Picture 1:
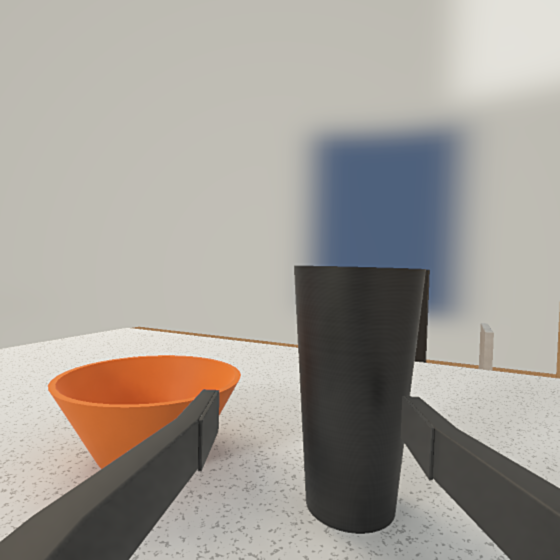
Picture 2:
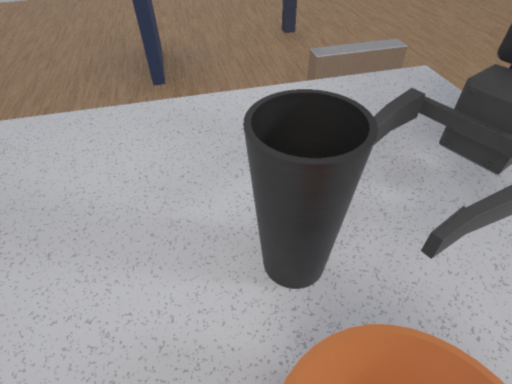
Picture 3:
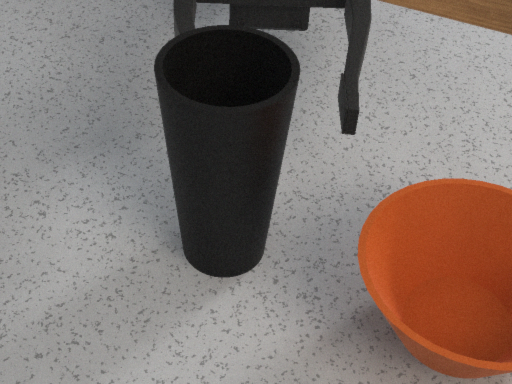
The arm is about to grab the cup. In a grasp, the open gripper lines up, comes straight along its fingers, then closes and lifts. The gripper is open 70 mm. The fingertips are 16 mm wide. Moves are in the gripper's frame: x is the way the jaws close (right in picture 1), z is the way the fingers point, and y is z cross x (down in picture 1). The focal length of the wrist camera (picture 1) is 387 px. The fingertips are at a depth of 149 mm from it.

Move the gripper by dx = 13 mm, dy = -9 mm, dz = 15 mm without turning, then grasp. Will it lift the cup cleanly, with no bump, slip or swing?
No

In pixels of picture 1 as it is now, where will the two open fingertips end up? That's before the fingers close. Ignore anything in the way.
[257, 376] and [422, 382]

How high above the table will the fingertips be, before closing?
65 mm
